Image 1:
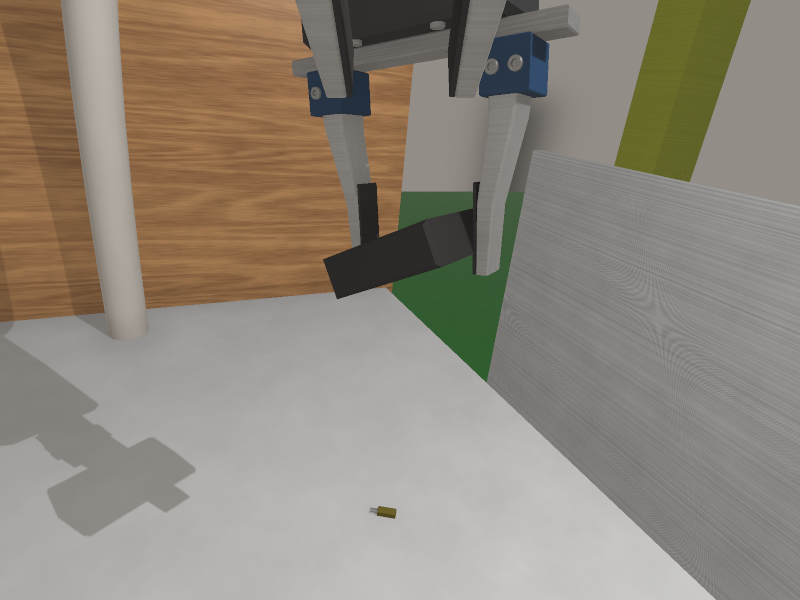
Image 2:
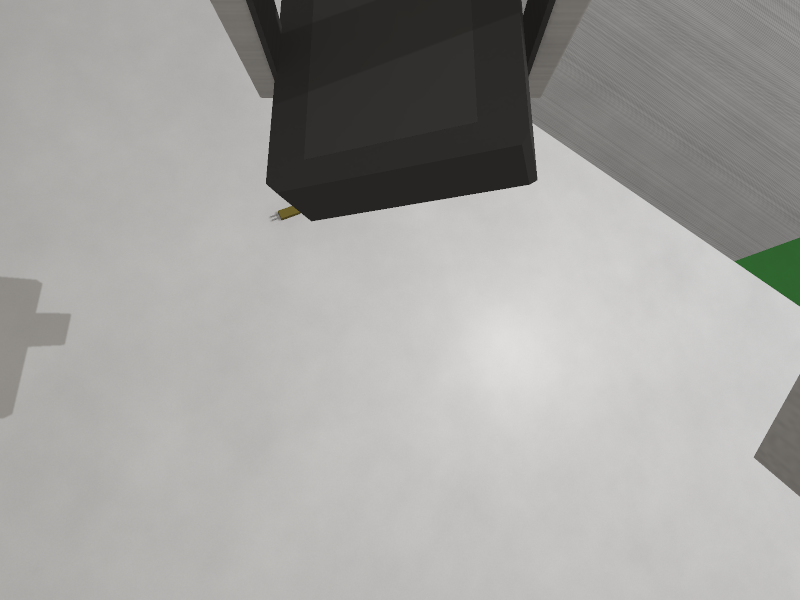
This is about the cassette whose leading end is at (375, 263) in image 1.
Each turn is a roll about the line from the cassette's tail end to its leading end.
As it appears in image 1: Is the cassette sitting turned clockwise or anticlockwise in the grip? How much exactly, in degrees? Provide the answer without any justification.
anticlockwise, 20°
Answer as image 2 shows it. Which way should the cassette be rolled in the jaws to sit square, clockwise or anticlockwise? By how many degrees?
clockwise, 20°
